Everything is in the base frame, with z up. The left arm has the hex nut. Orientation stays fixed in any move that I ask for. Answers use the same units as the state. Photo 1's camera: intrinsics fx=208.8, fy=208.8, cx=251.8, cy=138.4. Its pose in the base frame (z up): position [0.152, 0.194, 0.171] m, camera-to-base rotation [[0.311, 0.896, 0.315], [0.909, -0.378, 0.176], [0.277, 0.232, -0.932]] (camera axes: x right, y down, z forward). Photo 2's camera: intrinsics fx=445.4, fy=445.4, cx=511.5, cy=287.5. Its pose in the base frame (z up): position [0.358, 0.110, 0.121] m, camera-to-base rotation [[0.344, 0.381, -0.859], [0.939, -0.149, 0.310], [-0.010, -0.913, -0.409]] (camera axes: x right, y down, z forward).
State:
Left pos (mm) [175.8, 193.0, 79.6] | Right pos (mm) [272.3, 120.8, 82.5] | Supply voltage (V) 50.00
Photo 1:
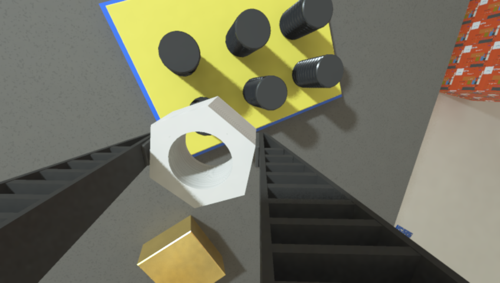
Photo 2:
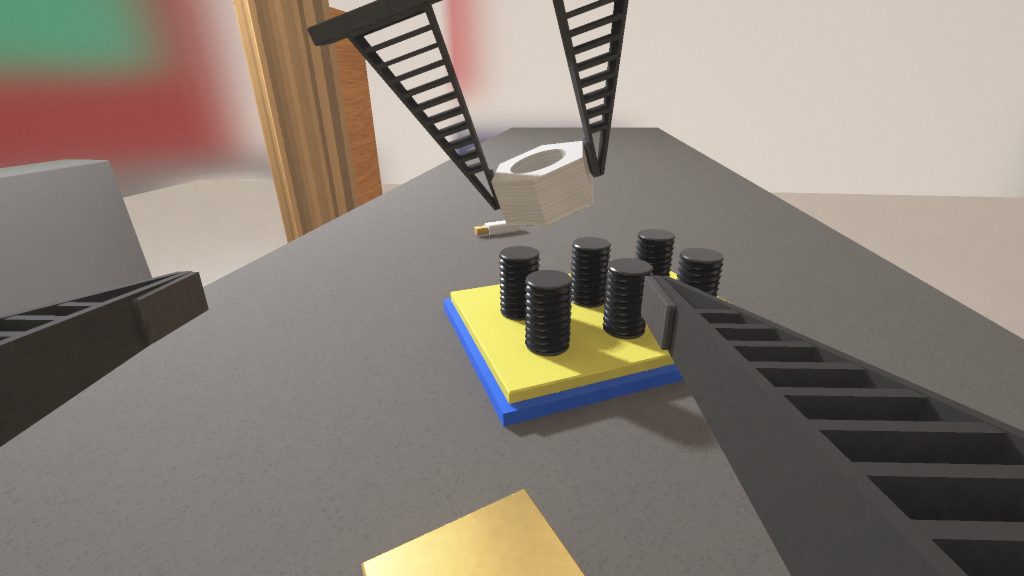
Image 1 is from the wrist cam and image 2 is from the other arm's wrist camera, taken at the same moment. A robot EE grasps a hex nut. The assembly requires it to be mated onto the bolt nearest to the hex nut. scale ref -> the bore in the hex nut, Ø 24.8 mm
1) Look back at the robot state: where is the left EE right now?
[175.8, 193.0, 79.6]

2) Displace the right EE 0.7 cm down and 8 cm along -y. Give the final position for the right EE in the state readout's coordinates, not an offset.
[272.3, 40.8, 75.5]

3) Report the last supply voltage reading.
50.00 V
